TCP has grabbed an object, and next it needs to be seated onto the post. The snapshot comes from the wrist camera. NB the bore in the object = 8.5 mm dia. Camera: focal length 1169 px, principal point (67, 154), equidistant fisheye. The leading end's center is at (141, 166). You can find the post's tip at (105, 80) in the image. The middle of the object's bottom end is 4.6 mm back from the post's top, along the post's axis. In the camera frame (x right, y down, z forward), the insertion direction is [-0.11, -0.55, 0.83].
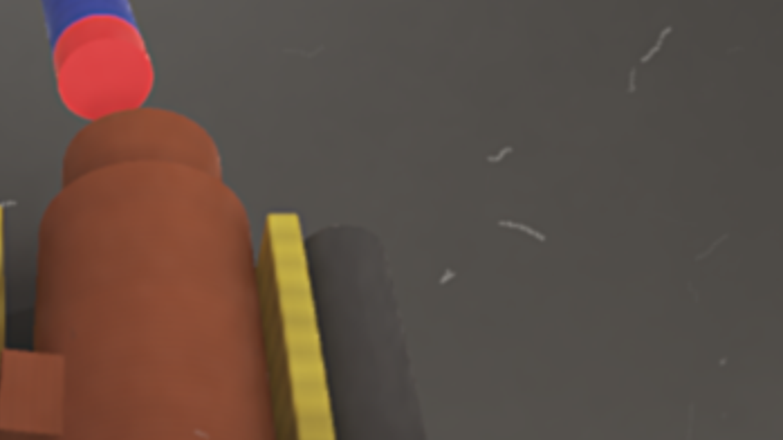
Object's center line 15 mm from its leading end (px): (146, 303)
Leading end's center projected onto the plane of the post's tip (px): (132, 136)
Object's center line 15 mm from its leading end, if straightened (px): (173, 281)
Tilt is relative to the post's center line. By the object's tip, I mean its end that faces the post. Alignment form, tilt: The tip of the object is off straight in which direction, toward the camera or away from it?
The tip is off straight by 6° toward the camera.
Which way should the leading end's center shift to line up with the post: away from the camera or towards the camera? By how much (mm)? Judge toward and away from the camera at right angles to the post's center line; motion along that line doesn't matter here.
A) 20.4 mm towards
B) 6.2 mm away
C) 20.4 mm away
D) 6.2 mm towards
D
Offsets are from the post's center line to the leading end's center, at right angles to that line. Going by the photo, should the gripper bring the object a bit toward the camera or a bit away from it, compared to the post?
A bit toward the camera, 6.2 mm.
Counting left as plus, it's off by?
-0.9 mm
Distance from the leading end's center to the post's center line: 6.2 mm
